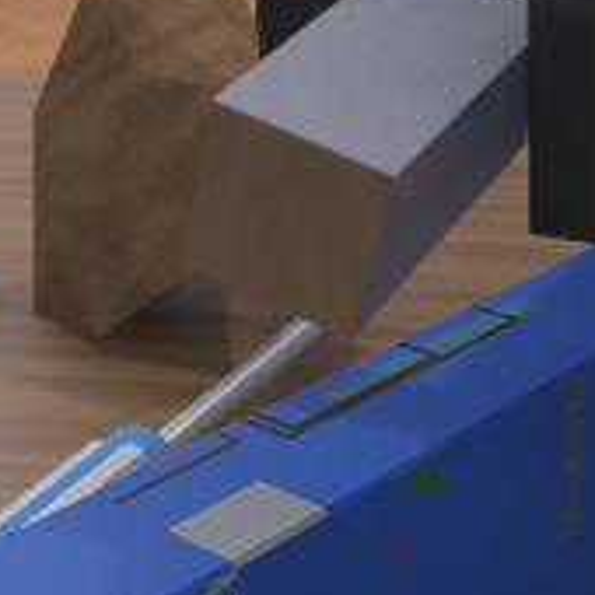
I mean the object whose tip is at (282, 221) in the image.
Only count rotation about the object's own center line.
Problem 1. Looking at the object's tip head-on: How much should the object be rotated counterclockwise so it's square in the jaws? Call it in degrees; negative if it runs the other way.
16.0
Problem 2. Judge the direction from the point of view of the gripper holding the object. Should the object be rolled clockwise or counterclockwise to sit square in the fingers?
clockwise
